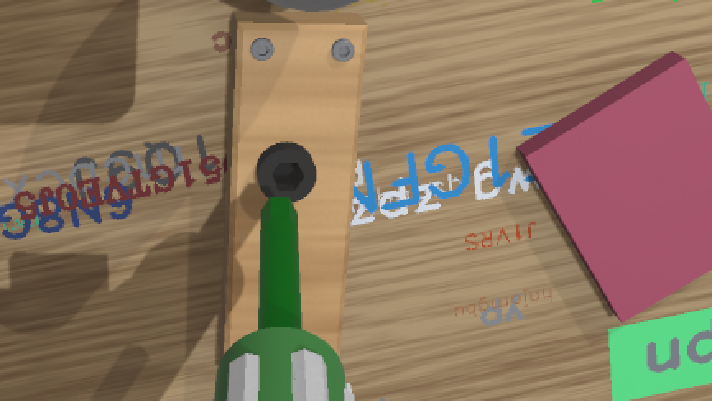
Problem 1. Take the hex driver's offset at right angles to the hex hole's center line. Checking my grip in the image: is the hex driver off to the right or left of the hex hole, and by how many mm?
Left, 4 mm
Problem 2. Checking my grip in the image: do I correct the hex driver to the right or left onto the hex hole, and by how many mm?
Right, 4 mm
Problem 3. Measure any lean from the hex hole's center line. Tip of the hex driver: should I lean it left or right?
Left.
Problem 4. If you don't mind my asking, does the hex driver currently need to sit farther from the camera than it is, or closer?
farther
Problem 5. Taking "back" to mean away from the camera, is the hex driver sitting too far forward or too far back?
too far forward
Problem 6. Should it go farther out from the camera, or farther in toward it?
Farther out from the camera, 2 mm.
